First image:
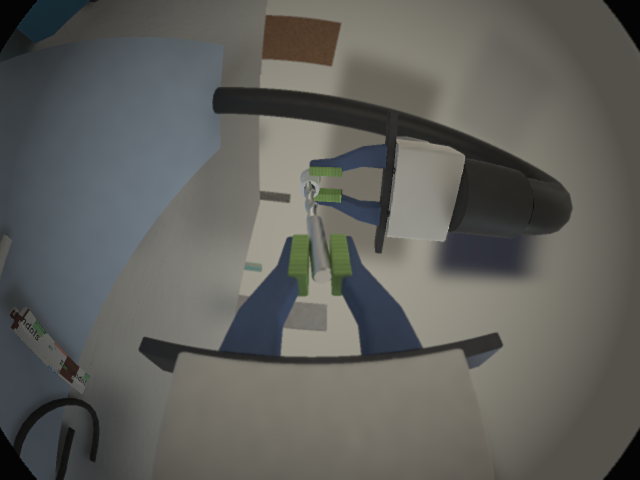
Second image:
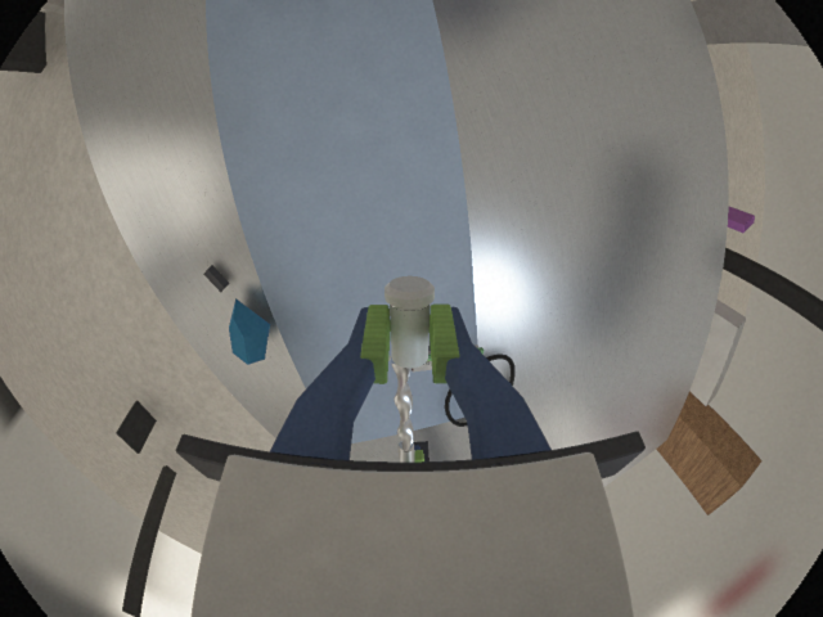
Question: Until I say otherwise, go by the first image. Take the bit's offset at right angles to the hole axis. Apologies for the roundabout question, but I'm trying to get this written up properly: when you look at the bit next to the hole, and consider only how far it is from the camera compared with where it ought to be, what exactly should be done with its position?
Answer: Move it farther from the camera
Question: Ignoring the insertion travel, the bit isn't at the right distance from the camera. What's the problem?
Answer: It's too close to the camera.
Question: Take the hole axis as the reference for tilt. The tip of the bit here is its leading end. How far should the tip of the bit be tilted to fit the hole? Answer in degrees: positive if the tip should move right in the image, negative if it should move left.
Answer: +5°
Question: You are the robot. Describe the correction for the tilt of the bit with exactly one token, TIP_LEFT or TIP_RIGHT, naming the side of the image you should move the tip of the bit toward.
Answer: TIP_RIGHT
